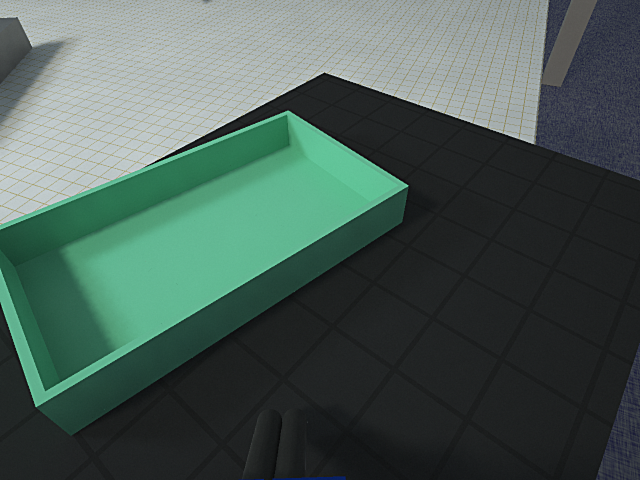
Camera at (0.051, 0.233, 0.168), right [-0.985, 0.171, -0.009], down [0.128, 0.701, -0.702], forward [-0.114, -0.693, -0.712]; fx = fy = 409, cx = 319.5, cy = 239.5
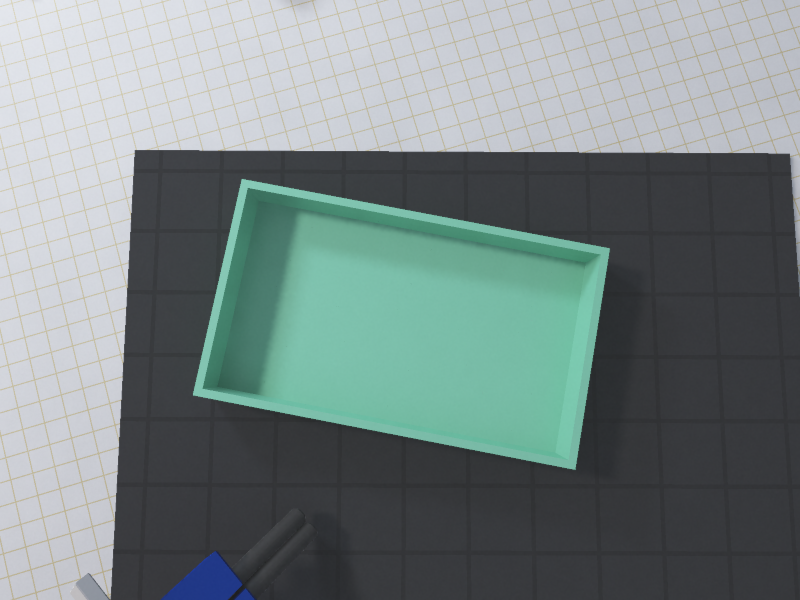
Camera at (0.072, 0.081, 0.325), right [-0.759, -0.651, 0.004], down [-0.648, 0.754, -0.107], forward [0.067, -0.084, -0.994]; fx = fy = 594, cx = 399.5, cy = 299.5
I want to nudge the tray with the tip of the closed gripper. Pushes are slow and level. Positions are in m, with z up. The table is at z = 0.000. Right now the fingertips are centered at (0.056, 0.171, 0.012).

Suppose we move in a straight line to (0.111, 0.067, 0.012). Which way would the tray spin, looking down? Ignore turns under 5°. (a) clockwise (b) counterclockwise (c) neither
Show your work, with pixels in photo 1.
The push goes from (282, 419) to (158, 243).
In photo 1, it goes mostly up.
The center of mass is at (212, 234). Projected to the push's height, it's at (210, 229).
The push's line passes left of the center of mass.
Pushing up, left of the center of mass, turns it clockwise.
Answer: a
